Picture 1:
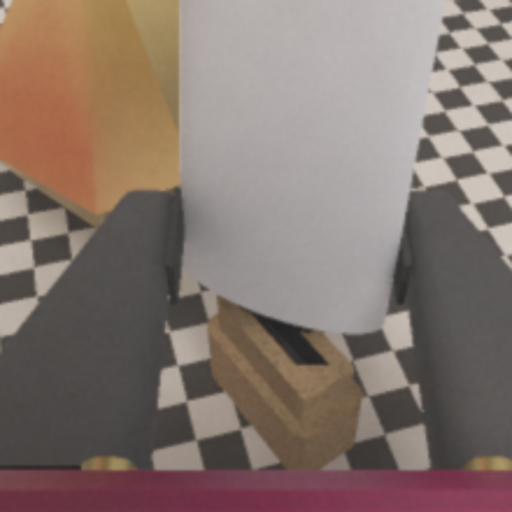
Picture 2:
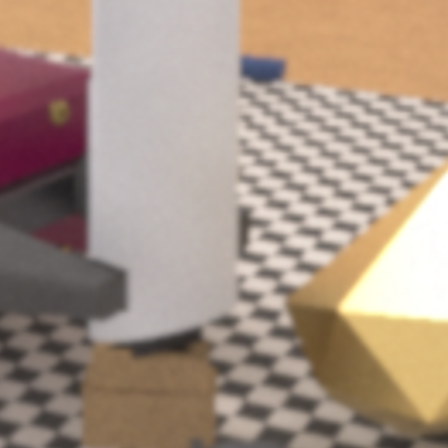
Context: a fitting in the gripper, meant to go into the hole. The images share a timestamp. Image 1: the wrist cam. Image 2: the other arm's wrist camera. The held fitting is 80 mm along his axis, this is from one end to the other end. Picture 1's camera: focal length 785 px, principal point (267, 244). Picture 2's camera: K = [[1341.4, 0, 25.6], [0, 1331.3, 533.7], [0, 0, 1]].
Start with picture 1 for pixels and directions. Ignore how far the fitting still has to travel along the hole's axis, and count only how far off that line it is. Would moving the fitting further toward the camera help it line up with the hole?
Yes

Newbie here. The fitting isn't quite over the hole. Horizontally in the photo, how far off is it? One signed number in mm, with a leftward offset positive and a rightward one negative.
+1 mm

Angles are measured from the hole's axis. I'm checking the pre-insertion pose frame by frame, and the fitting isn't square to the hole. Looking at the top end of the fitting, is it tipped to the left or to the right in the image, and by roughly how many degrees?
To the right, about 2.6°

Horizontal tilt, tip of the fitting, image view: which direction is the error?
Left

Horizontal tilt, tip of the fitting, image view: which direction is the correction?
Right

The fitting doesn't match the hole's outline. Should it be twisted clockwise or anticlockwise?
clockwise

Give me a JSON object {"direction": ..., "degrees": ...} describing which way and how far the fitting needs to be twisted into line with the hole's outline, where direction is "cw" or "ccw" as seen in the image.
{"direction": "cw", "degrees": 31.7}
